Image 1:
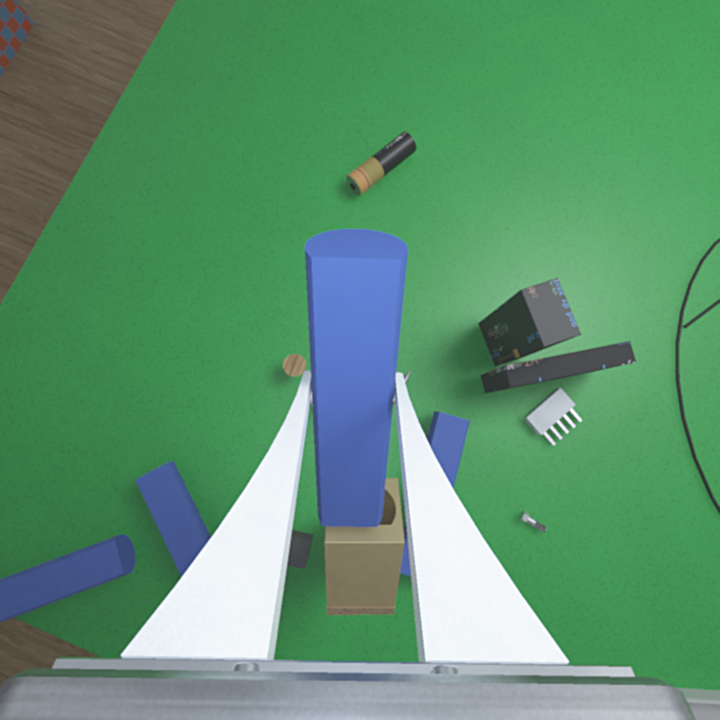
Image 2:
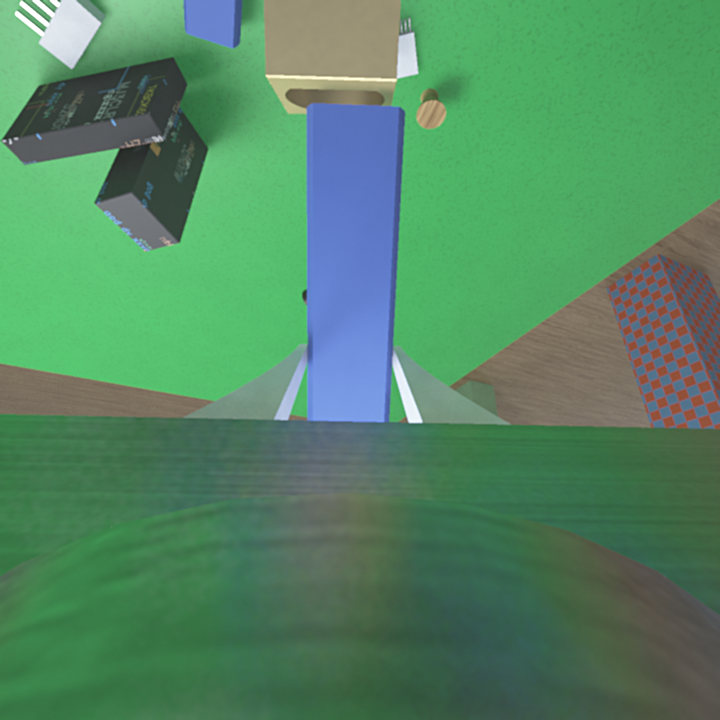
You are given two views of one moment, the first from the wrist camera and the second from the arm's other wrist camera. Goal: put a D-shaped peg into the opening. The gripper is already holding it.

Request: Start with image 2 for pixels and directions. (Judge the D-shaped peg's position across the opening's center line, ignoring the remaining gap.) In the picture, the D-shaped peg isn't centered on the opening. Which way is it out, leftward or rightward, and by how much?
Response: Rightward, 7 mm

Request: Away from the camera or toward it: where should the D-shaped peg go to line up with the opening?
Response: Away from it

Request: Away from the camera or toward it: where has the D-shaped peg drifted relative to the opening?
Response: Toward it

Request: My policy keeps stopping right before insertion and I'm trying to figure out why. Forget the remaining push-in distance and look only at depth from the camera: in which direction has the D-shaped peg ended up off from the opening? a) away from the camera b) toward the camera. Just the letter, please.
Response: b
